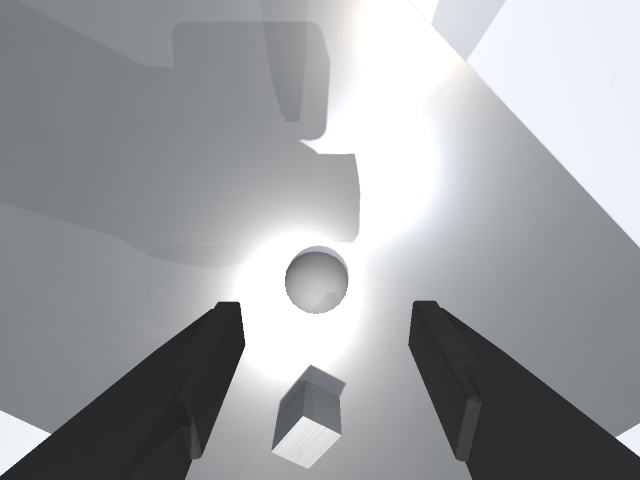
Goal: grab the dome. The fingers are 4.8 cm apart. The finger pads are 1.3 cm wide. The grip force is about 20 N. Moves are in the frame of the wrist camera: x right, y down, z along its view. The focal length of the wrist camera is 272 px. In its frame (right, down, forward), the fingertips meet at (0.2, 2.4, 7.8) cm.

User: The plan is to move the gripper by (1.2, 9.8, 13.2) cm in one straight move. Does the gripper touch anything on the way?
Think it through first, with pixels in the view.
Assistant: Path of the gripper's tip: (326, 323) to (337, 397)
Height above the table: 8.6 cm to -0.6 cm
After 13.2 cm, a finger hits the steel block at (298, 420).
Answer: Yes.
